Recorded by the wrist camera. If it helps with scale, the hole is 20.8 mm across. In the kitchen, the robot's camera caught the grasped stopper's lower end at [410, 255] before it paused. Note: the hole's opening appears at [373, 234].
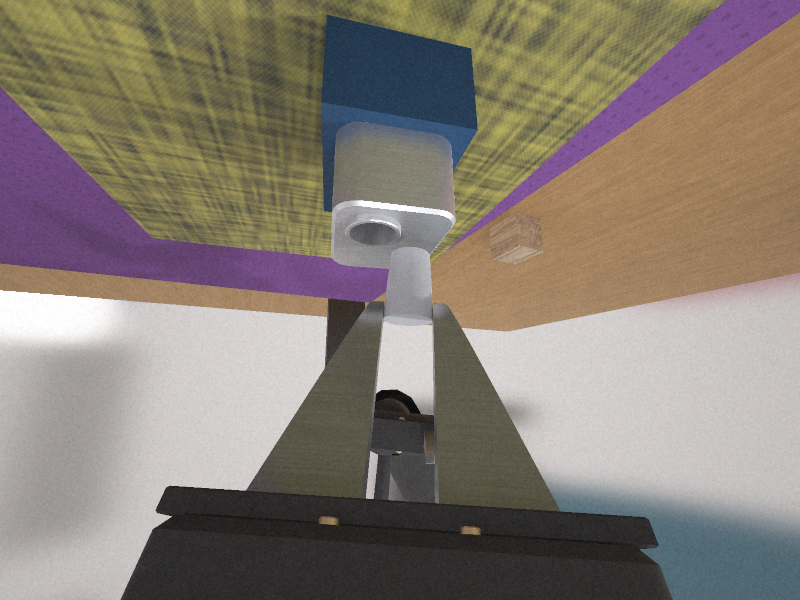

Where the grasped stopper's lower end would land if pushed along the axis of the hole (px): [410, 242]
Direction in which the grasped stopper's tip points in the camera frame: [0.05, -0.96, 0.28]
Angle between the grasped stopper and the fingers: 24 deg
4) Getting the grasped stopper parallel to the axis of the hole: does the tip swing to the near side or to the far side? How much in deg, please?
Near side, 2 deg
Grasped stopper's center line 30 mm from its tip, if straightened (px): [411, 319]
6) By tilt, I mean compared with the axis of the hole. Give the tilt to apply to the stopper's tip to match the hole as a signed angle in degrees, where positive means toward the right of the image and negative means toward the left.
-3°
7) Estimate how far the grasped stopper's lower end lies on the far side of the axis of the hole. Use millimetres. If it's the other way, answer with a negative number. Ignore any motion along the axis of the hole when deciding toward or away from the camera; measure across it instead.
7.7
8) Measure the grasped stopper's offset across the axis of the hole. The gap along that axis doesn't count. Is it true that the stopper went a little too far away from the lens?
Yes
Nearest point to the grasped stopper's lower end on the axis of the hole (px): [372, 248]
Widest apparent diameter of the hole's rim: 48 px
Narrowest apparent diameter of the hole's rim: 22 px
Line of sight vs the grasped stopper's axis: 64 deg
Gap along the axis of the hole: 6.5 mm
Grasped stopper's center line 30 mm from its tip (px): [407, 319]
